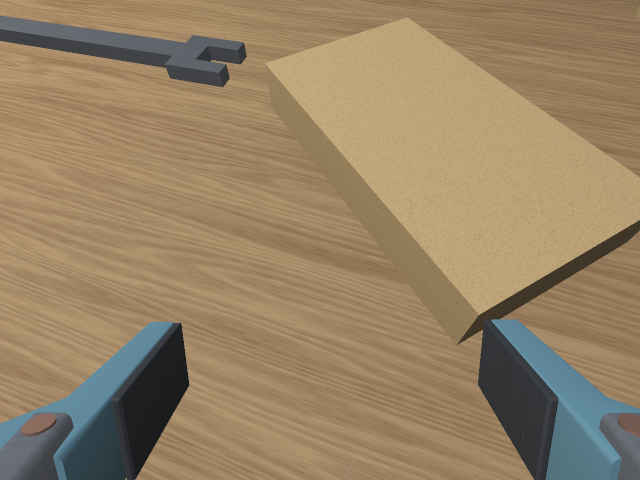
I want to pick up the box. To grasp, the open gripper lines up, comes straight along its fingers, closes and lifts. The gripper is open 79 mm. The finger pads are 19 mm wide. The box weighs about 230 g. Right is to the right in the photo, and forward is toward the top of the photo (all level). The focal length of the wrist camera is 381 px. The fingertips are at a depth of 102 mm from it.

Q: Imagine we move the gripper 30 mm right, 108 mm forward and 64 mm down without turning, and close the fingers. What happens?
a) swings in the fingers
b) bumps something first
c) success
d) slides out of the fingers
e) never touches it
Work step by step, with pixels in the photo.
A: Open fingertips: [312, 202] and [452, 200]
Their height above the table: 14 mm
Way in: a finger hits the box at [486, 236].
Answer: b

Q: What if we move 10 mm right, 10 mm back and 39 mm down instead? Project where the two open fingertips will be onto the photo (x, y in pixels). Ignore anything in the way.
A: [245, 421] and [481, 421]

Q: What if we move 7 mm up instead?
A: [177, 345] and [489, 343]
